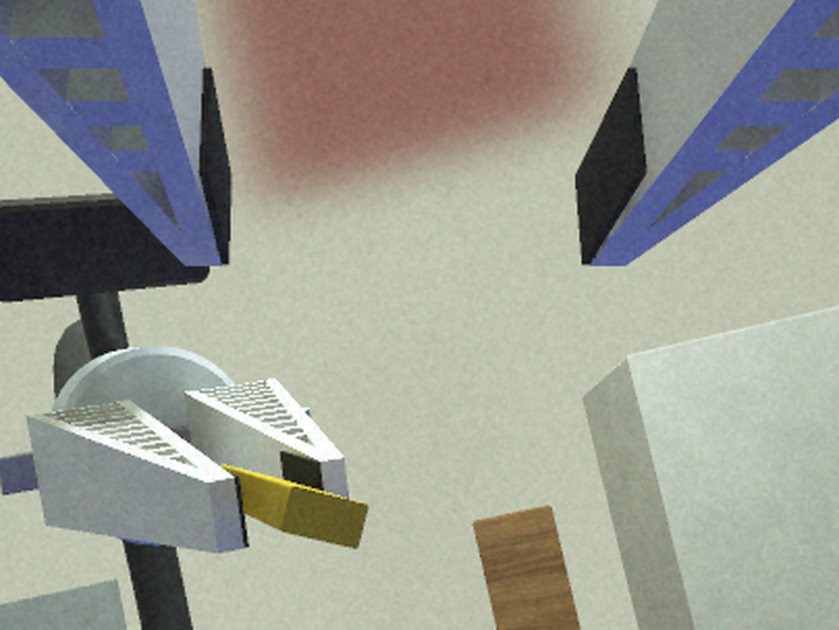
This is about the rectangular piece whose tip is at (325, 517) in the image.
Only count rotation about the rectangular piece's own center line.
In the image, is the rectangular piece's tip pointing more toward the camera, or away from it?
Toward
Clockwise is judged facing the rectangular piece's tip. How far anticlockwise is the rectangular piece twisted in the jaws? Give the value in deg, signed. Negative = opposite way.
-24
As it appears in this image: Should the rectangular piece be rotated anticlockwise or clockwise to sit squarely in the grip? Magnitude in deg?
Anticlockwise, 24°
